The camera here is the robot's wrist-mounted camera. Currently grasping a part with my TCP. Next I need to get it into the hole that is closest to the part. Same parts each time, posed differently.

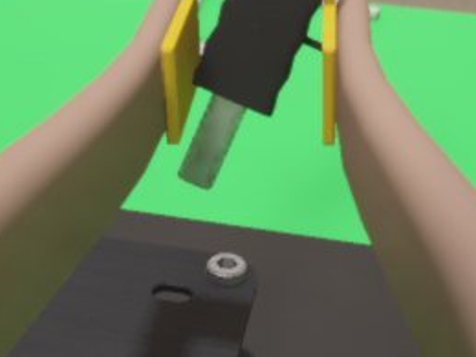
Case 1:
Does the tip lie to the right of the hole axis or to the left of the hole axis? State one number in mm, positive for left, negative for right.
-2
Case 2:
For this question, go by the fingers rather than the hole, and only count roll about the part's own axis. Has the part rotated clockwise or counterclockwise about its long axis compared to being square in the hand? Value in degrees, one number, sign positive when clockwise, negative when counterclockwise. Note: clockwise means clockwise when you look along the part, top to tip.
+1
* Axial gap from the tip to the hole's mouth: 20 mm

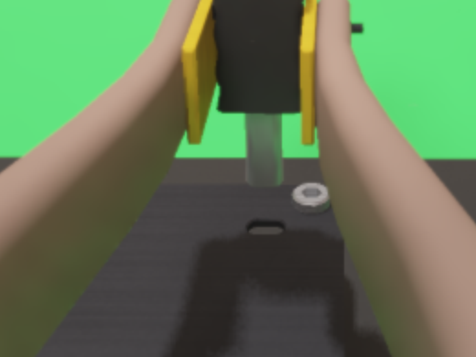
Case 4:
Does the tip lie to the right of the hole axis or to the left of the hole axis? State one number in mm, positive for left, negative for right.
0
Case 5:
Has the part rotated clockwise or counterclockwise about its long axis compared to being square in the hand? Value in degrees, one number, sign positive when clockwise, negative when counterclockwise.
0
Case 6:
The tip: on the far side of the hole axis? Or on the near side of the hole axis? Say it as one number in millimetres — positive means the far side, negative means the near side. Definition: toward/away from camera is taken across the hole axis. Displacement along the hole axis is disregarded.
0
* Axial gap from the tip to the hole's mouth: 9 mm

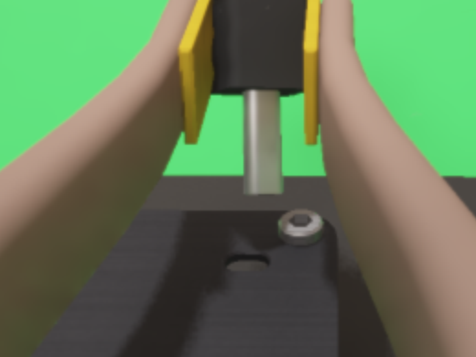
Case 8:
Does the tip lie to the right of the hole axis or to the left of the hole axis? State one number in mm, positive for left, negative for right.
-3
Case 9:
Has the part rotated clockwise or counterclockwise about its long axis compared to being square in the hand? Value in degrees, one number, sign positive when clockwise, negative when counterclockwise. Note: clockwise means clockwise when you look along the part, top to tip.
-28
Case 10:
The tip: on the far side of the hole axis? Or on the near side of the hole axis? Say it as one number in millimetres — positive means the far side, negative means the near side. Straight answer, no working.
+6
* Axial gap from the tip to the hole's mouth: 7 mm
